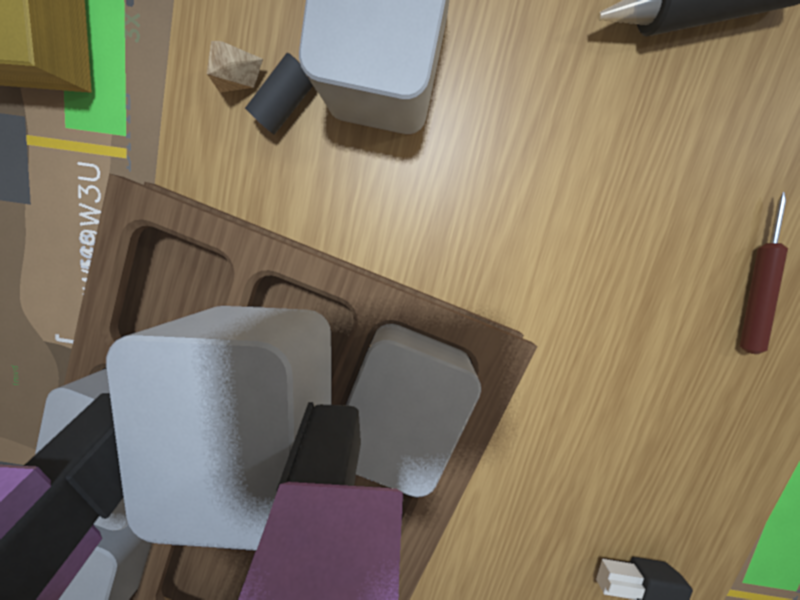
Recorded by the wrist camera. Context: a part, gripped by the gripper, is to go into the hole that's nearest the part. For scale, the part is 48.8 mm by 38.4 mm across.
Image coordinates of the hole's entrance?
[286, 351]
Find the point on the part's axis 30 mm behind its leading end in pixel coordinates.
[210, 443]
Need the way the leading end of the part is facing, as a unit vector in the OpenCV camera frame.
[0.04, -0.18, 0.98]
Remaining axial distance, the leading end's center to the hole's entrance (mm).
23 mm
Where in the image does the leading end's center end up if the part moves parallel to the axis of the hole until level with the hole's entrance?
[295, 359]
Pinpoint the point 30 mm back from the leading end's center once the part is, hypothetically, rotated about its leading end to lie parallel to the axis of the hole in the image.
[209, 443]
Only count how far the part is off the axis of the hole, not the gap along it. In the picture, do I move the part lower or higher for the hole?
Move it higher in the picture.
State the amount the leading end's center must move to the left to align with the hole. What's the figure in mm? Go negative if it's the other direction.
+4
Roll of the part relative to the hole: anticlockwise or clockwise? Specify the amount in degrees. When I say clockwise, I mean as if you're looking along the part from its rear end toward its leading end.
anticlockwise, 20 degrees
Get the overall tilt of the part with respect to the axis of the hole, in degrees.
0 degrees
